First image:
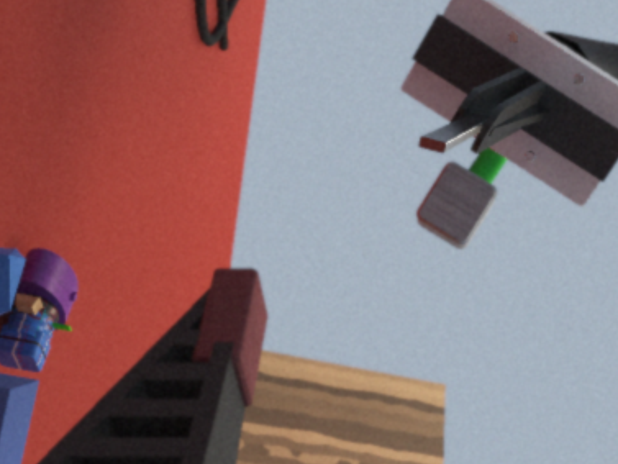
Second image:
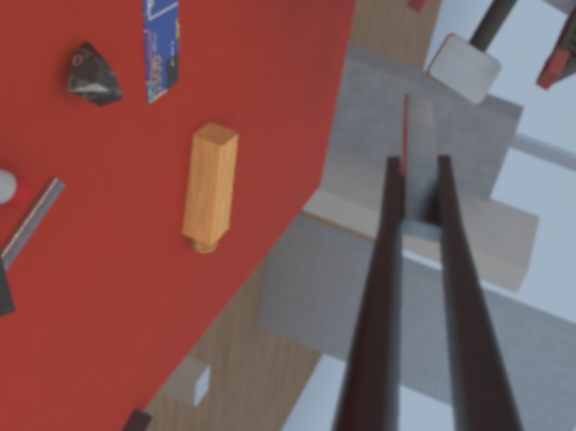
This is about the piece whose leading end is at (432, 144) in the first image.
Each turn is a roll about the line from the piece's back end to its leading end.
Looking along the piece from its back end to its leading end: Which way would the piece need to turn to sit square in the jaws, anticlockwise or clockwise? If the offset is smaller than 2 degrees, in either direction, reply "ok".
Anticlockwise
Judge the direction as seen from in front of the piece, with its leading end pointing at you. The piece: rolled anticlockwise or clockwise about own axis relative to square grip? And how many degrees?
18.4 degrees anticlockwise
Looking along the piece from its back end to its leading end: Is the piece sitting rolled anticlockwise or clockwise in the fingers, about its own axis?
Clockwise
